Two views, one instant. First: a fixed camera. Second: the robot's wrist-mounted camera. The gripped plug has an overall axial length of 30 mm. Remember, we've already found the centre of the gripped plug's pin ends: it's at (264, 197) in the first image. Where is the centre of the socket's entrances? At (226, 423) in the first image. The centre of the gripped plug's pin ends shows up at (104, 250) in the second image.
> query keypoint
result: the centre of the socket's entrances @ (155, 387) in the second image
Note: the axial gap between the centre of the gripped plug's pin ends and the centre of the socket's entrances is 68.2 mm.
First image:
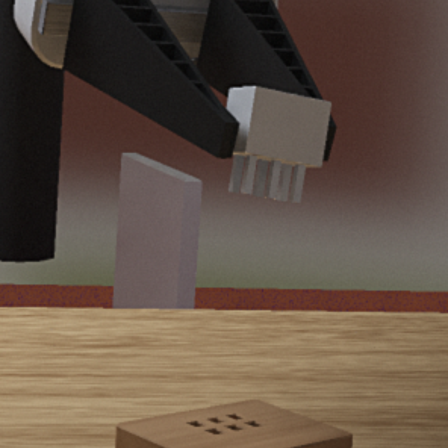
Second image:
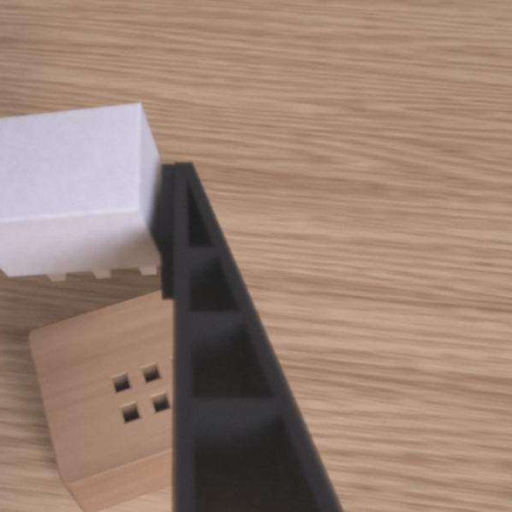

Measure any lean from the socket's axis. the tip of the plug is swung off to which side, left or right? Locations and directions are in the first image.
left
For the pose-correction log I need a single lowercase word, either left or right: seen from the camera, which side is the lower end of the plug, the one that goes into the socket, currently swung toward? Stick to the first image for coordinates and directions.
left
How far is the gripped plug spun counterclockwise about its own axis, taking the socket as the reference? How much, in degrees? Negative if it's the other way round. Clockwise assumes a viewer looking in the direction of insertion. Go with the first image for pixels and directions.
-19
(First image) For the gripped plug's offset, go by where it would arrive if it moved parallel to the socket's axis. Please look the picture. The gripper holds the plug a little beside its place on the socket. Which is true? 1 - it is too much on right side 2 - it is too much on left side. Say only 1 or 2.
1
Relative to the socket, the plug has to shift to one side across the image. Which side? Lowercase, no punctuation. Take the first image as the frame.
left
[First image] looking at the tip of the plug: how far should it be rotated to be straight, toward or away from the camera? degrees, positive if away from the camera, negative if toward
+8°
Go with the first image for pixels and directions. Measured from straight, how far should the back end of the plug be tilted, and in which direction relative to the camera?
8°, toward the camera
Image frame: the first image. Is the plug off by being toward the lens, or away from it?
Away from the lens, 1.1 mm.
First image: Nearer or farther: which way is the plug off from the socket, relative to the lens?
Farther
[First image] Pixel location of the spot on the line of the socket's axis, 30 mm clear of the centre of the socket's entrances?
(232, 324)
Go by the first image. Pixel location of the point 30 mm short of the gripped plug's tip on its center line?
(279, 96)
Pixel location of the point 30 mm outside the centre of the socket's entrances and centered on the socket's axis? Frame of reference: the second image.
(150, 342)
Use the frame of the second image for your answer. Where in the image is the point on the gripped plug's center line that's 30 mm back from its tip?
(51, 163)
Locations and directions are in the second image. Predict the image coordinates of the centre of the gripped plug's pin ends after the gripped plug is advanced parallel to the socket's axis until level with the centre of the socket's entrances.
(131, 379)
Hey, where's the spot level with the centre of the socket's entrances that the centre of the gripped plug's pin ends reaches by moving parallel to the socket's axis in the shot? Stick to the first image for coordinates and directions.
(248, 424)
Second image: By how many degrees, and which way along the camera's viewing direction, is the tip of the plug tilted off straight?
4° away from the camera
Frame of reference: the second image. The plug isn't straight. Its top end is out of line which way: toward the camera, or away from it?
toward
